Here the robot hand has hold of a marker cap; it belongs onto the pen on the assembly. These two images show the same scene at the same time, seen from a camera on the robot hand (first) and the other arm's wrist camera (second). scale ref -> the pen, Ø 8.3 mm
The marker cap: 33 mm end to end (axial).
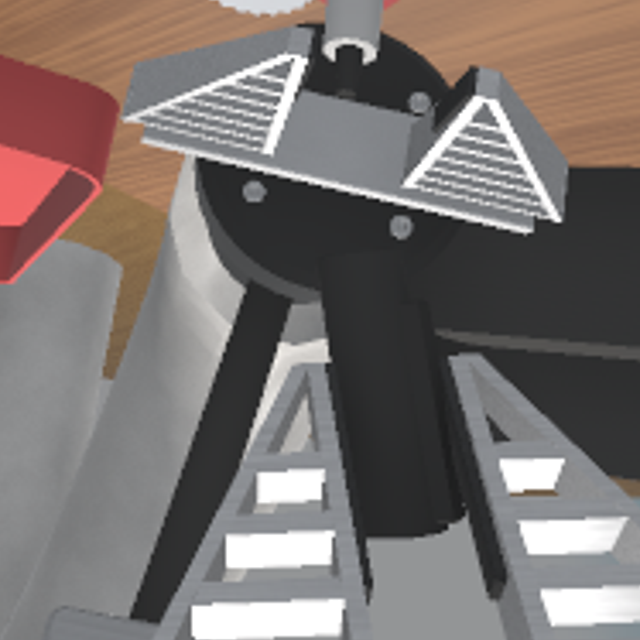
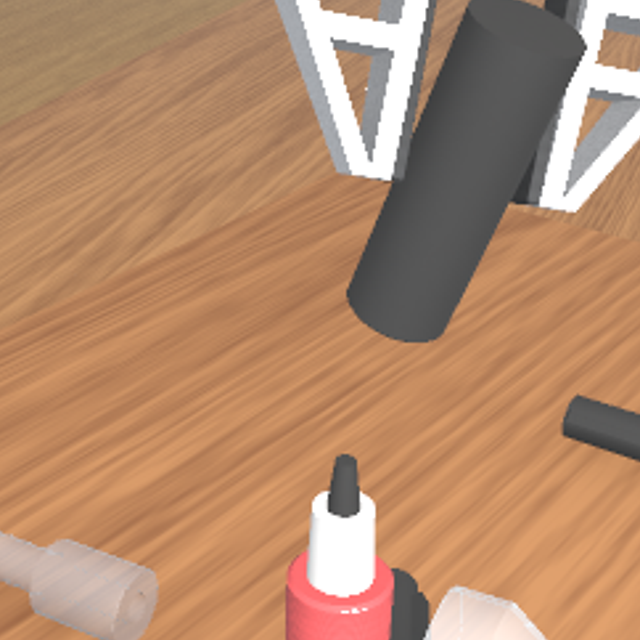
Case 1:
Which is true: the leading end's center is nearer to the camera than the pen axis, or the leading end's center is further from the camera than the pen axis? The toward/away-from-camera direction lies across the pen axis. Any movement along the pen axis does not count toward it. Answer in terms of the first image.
Further

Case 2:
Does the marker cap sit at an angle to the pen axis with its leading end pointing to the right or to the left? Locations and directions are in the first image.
Left

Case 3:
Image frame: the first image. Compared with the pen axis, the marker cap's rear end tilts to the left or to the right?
Right

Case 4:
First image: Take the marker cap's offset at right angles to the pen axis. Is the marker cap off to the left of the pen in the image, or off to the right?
It's off to the right.

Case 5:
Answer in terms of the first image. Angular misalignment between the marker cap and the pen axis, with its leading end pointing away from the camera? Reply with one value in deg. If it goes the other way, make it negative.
-13

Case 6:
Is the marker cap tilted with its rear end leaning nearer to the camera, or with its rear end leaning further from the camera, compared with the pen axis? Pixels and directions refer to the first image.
Further
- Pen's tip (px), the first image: (345, 94)
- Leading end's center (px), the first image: (358, 253)
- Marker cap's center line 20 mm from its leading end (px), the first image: (383, 418)
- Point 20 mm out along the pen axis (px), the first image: (332, 232)
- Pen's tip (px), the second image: (345, 460)
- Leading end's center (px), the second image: (395, 310)
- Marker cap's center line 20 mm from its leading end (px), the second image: (471, 147)
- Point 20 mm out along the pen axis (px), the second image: (353, 305)
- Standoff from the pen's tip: 21.1 mm
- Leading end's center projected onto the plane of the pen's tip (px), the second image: (384, 475)
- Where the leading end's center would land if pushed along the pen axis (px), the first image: (369, 109)

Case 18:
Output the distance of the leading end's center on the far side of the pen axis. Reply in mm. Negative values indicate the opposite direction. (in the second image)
-2.7

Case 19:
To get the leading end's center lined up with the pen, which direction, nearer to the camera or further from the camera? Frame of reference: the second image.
Further
